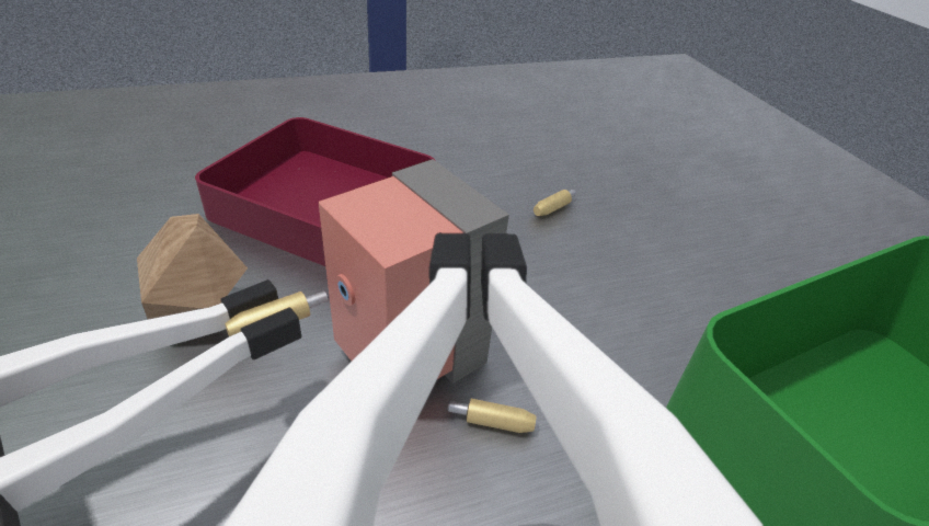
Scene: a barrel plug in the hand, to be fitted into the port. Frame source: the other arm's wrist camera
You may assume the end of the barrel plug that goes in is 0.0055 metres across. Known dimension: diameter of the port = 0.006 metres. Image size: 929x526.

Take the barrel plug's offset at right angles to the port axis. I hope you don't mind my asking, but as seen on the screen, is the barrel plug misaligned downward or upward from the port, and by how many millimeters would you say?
Upward, 1 mm
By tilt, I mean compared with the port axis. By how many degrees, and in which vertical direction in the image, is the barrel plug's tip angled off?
3.6° down
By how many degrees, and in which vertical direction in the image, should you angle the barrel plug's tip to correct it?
3.6° up
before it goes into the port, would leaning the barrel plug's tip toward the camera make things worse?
yes
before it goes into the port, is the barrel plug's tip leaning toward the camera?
yes
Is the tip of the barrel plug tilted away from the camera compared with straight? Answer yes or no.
no
